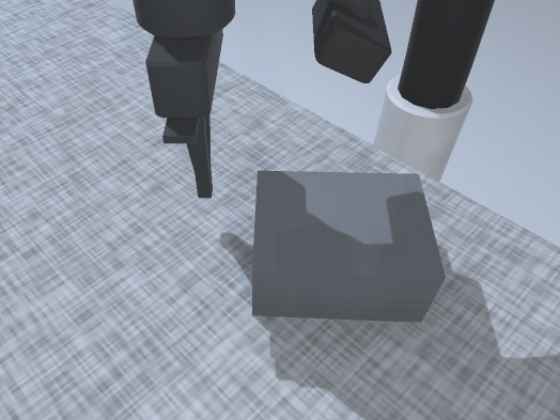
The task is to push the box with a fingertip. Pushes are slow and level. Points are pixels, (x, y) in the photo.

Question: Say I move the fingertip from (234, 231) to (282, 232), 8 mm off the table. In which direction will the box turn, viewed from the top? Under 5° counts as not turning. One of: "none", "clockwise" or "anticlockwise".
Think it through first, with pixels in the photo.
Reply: In the photo, it goes mostly right.
The center of mass is at (336, 243). Projected to the push's height, it's at (333, 260).
The push's line passes above the center of mass.
Pushing right, above the center of mass, turns it clockwise.
Answer: clockwise
